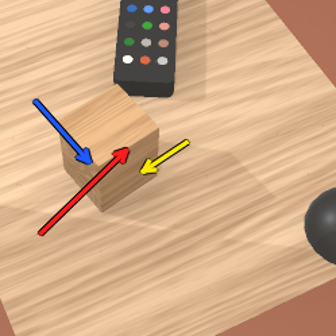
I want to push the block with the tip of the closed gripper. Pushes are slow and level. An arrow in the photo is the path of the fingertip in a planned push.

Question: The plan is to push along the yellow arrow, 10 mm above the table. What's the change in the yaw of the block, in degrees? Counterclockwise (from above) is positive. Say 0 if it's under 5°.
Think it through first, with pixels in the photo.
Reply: The push goes from [187, 142] to [143, 171].
In the photo, it goes mostly left.
The center of mass is at [109, 149]. Projected to the push's height, it's at [110, 163].
The push's line passes below the center of mass.
Pushing left, below the center of mass, turns it clockwise.
Answer: -9
